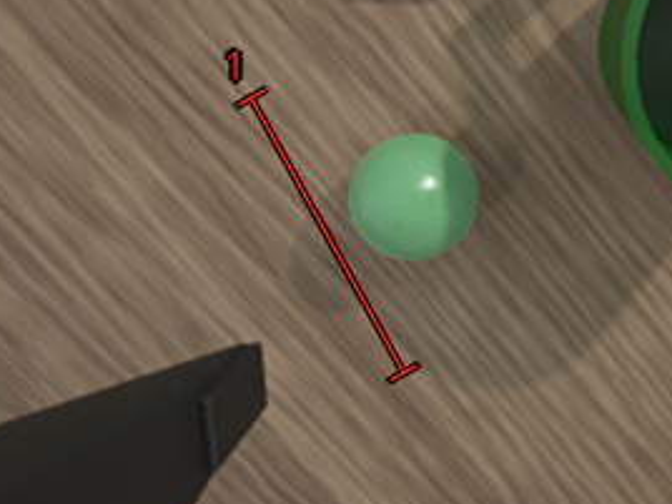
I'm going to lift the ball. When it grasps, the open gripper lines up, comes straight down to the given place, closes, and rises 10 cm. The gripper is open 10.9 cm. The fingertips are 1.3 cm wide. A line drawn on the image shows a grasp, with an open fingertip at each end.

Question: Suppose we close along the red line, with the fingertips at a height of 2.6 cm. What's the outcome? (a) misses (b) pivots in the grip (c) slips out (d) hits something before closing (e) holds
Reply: a
